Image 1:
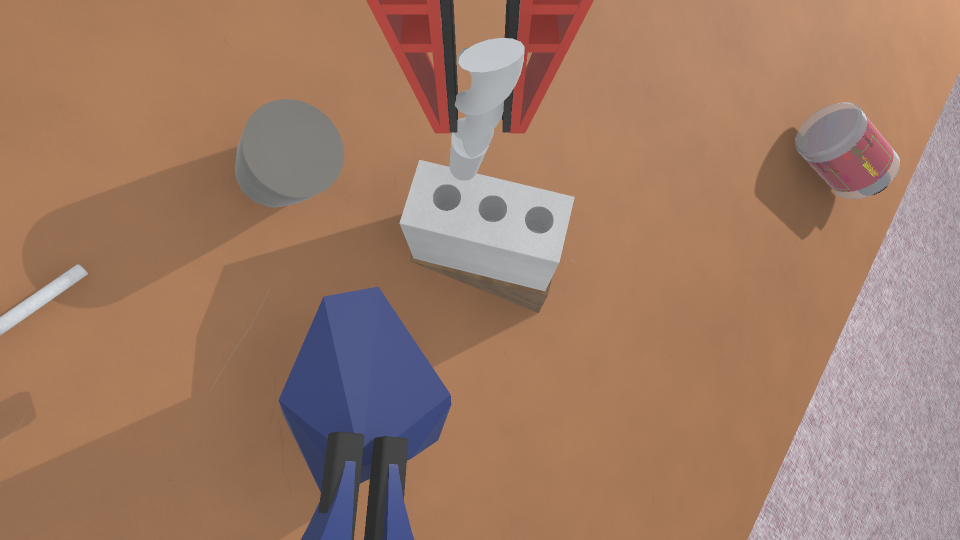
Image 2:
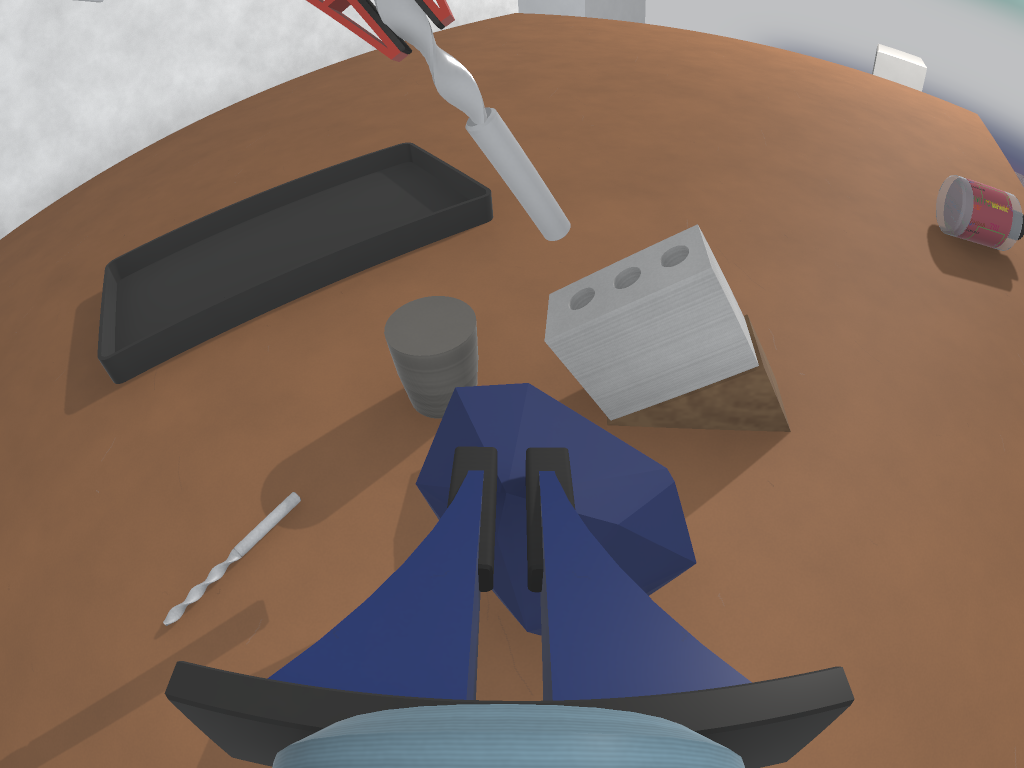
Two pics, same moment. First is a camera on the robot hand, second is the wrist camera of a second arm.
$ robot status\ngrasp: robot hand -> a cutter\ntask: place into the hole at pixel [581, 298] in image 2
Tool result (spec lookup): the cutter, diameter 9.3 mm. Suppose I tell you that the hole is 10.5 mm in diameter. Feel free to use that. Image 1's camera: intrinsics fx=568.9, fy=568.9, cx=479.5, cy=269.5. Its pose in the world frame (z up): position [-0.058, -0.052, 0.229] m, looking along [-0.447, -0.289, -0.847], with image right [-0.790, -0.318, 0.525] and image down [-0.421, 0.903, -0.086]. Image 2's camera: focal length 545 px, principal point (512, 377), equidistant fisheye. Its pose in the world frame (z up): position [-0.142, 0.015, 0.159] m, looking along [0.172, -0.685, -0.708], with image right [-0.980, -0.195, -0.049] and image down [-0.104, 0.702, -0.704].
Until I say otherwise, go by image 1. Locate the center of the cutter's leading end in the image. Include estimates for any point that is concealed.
(463, 166)
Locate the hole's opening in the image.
(446, 197)
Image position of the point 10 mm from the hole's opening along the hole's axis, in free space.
(445, 186)
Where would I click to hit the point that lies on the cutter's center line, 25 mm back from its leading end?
(466, 154)
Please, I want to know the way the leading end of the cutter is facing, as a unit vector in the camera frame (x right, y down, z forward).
[-0.06, -0.04, 1.00]
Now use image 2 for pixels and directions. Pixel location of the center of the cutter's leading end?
(558, 231)
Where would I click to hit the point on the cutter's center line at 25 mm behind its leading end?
(521, 177)
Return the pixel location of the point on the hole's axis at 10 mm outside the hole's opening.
(565, 277)
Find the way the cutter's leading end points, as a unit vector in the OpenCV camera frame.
[0.47, 0.44, 0.76]
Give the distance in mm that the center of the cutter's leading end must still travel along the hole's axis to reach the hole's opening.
25 mm
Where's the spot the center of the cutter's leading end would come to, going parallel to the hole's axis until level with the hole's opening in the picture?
(598, 287)
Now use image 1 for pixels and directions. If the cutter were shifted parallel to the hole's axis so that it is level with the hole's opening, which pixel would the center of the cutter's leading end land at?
(465, 196)
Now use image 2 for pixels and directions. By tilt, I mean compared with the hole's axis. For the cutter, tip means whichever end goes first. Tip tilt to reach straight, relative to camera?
18° toward the camera.
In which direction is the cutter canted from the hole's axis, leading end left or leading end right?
Left
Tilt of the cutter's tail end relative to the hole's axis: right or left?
Right
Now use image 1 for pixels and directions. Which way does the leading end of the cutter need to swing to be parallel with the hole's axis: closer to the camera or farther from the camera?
Closer
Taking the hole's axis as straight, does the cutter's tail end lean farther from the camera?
No
